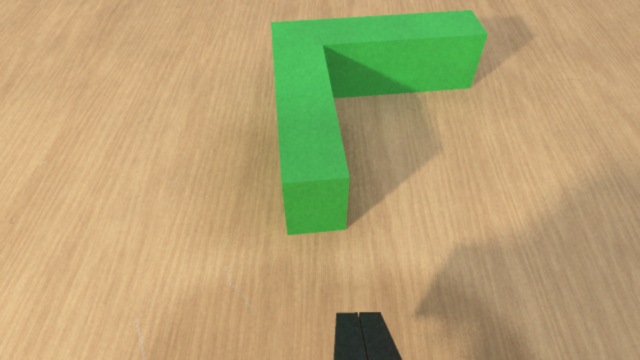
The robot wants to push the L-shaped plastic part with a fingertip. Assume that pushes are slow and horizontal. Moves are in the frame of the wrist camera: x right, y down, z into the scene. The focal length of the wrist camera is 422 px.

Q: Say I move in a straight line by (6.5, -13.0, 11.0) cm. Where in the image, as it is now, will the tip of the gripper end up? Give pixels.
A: (465, 7)

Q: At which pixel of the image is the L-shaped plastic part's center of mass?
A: (347, 86)

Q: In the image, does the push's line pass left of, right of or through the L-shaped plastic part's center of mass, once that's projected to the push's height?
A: Right of it

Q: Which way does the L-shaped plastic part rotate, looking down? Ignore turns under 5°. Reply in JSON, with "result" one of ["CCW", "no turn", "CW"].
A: {"result": "CCW"}

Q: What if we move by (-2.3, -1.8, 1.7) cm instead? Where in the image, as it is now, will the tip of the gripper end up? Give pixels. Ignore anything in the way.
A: (277, 258)
